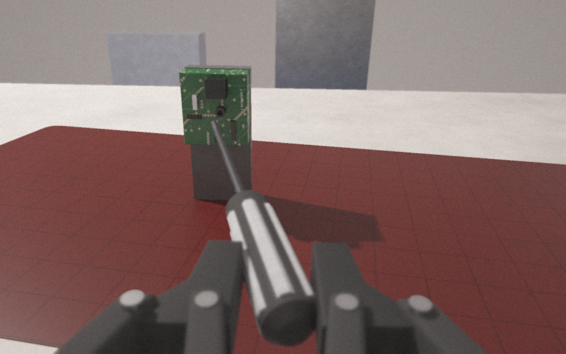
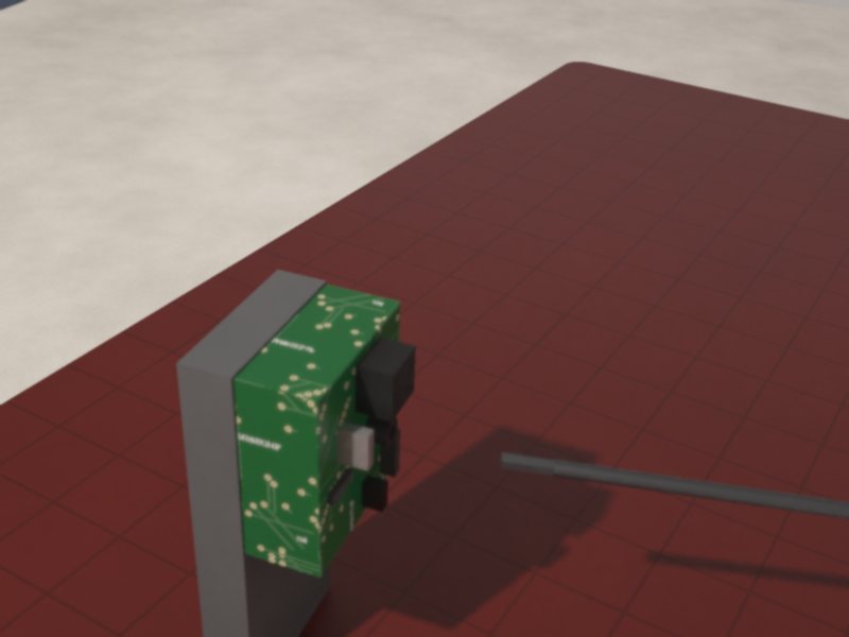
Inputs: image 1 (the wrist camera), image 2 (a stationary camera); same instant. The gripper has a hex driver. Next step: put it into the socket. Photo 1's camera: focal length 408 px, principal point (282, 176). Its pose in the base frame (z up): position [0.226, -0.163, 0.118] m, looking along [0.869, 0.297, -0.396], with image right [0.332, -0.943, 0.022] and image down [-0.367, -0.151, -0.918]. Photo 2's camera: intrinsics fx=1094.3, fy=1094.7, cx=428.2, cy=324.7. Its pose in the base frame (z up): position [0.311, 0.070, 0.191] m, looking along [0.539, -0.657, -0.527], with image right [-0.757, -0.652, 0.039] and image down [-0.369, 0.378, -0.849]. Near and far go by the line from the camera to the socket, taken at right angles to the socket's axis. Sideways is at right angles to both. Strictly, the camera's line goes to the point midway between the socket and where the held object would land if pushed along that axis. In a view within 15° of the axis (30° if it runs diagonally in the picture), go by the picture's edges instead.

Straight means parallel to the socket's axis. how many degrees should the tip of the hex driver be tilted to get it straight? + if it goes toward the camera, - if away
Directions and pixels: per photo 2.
-15°

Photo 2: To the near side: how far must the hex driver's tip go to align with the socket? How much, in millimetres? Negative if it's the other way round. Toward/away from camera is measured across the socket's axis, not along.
-0.2

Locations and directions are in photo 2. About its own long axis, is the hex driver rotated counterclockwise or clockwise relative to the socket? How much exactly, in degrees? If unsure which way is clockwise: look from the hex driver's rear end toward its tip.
Unclear from this view: somewhere between 12° clockwise and 18° counterclockwise. A closer look or another angle would help.

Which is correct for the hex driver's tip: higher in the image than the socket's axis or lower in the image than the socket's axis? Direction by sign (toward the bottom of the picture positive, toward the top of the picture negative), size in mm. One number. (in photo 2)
-0.4
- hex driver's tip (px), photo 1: (213, 123)
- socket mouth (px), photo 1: (219, 113)
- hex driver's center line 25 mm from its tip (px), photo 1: (221, 142)
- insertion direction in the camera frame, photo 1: [0.00, -0.40, 0.92]
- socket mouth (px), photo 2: (392, 432)
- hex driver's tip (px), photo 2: (500, 459)
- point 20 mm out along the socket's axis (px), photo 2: (489, 459)
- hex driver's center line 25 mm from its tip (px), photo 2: (632, 479)
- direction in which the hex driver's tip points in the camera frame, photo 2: [-0.99, -0.14, 0.02]
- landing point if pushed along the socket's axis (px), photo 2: (392, 430)
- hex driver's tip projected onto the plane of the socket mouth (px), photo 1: (220, 112)
